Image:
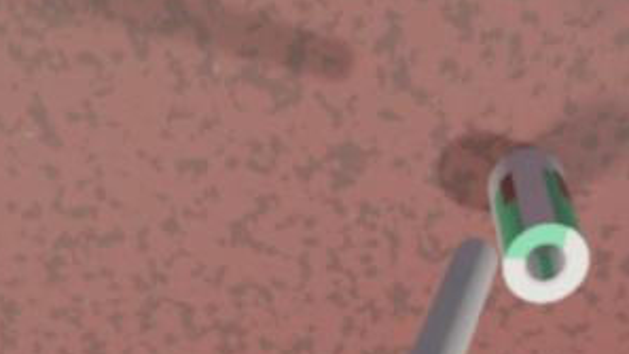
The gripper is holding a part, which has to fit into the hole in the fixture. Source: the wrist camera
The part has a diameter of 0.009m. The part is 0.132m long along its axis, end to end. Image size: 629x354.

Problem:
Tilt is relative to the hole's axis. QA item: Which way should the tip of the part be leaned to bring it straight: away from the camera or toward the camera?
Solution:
The tip should be leaned 6° toward the camera.

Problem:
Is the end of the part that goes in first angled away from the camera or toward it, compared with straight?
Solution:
away

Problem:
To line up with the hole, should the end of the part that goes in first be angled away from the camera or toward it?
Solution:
toward

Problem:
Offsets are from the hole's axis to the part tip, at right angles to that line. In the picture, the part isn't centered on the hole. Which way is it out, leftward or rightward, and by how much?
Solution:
Leftward, 15 mm

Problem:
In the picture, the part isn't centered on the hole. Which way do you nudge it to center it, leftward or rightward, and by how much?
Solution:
Rightward, 15 mm

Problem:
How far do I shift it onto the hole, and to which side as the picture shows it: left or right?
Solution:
15 mm to the right

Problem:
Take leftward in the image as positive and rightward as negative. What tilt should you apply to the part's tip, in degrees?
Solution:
13°

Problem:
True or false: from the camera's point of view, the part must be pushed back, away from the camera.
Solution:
True
